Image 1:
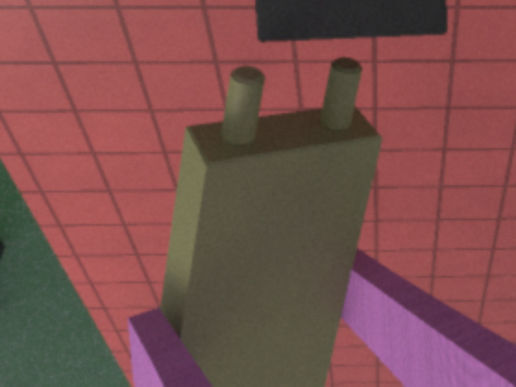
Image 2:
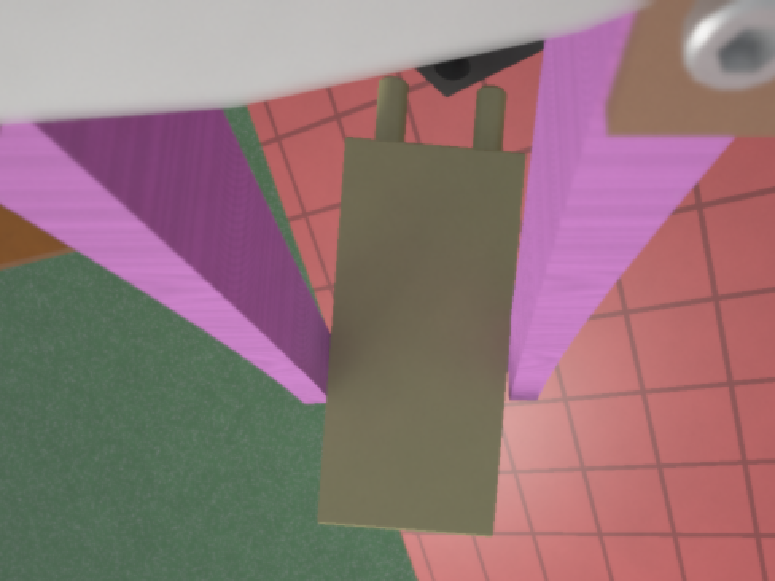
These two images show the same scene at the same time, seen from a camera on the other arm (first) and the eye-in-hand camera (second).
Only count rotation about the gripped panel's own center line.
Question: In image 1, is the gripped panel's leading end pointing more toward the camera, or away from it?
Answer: Toward
